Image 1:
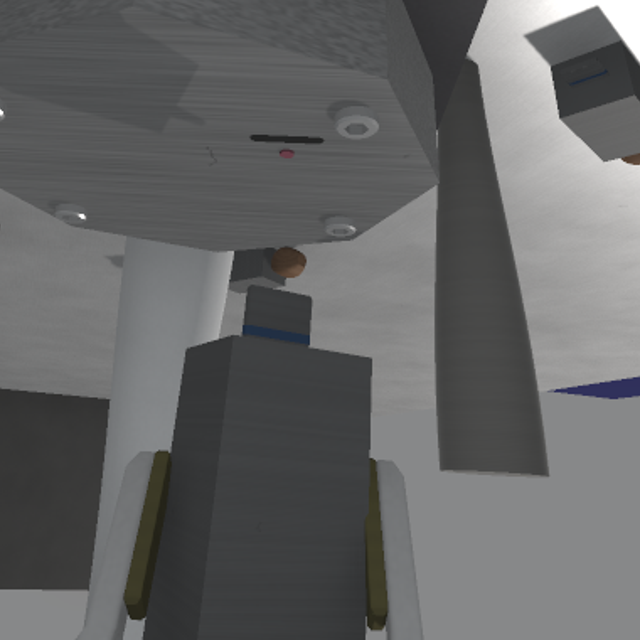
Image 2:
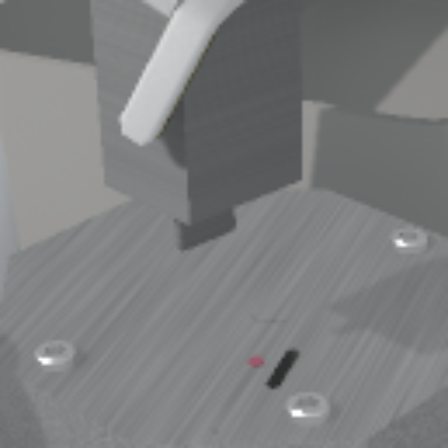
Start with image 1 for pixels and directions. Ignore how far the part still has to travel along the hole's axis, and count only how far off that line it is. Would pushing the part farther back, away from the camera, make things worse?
Yes
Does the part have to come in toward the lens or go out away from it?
in
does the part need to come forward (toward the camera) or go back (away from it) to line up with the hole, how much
forward, 11 mm
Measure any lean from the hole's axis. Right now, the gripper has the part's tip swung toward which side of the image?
Right
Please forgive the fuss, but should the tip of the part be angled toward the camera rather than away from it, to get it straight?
No
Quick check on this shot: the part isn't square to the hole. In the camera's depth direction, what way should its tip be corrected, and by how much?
Away from the camera, 2°
